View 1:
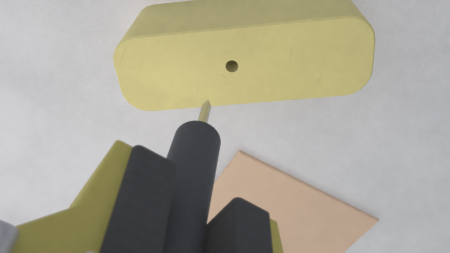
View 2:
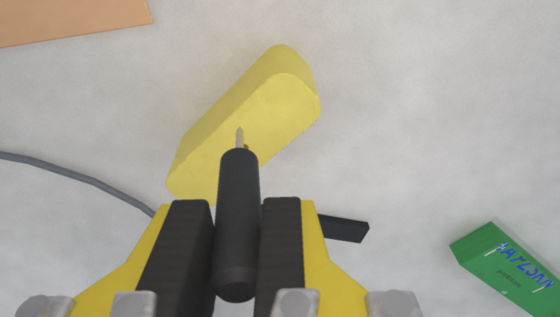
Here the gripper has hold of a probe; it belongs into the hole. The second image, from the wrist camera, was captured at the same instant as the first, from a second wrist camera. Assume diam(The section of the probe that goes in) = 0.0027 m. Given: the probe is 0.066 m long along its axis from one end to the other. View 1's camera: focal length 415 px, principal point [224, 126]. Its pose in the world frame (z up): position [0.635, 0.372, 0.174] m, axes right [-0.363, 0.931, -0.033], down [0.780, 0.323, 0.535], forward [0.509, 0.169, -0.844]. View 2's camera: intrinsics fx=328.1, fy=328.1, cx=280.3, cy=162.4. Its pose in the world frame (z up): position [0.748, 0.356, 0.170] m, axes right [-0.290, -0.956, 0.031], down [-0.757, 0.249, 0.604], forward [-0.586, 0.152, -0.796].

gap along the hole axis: 3.2 mm
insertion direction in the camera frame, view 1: [0.03, -0.54, 0.84]
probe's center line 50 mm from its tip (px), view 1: [176, 219]
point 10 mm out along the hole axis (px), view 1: [231, 81]
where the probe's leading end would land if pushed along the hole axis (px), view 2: [240, 121]
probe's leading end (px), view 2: [239, 126]
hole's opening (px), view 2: [243, 147]
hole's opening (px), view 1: [231, 66]
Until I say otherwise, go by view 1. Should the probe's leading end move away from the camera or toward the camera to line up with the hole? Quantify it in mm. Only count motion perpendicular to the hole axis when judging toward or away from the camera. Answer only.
toward, 10.0 mm
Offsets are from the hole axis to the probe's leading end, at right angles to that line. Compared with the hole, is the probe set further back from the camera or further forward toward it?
Further back
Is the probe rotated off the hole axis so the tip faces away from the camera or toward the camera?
away
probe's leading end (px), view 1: [208, 100]
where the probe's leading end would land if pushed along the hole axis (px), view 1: [208, 95]
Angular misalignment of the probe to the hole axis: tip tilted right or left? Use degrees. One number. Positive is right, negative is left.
3.2
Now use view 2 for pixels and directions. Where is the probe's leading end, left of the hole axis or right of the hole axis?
left
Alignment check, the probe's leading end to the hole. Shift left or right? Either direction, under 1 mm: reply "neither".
right
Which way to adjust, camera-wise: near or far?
Far.
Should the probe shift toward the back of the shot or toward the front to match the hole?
Toward the back
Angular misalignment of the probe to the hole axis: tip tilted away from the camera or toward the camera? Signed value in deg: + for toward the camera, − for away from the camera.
-1.0
